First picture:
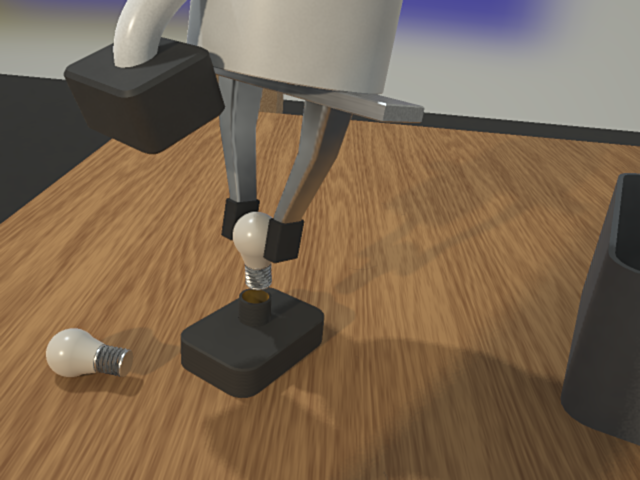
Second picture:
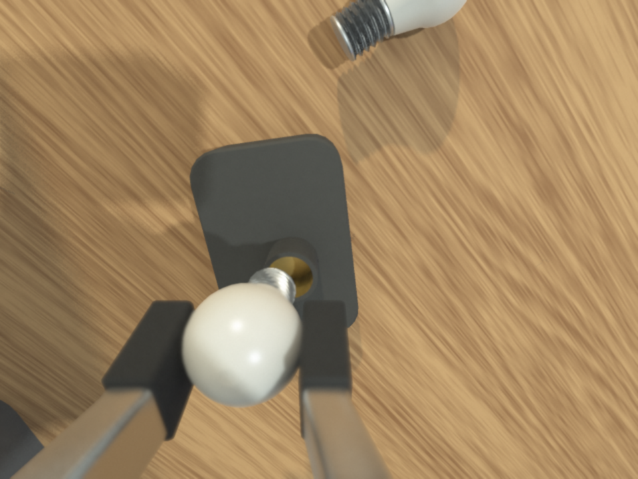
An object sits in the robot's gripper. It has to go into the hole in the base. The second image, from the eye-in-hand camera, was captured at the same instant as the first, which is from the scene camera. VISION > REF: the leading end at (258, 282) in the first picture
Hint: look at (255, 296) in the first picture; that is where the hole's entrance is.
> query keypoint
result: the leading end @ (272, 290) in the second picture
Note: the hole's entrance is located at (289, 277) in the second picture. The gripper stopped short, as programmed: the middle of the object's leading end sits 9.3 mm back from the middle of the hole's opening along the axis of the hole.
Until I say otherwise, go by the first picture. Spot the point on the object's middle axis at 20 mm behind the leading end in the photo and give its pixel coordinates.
(257, 245)
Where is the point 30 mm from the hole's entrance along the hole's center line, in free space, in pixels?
(257, 237)
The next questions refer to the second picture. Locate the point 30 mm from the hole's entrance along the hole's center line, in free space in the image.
(276, 350)
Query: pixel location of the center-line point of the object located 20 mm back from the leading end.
(252, 328)
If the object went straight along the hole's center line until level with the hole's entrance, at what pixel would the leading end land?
(276, 273)
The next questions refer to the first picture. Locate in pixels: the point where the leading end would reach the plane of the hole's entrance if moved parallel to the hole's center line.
(258, 300)
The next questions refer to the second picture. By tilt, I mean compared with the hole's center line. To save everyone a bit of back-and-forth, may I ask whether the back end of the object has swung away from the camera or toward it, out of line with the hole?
Toward
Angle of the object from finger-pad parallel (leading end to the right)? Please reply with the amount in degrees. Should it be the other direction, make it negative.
+3
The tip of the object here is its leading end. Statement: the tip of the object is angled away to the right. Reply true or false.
true
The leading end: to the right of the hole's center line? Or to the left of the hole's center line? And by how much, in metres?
0.0037 m left
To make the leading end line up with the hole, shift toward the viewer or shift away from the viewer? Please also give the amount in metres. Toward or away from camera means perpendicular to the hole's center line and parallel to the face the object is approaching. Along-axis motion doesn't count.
0.0006 m away
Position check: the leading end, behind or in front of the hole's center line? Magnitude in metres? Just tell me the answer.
0.0006 m in front
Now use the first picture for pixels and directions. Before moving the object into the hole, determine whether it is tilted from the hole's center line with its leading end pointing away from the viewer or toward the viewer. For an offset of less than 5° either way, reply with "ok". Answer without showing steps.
Away
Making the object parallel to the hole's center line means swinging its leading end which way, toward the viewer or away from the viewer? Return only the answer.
Toward
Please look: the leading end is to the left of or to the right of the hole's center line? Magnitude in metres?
0.0013 m right
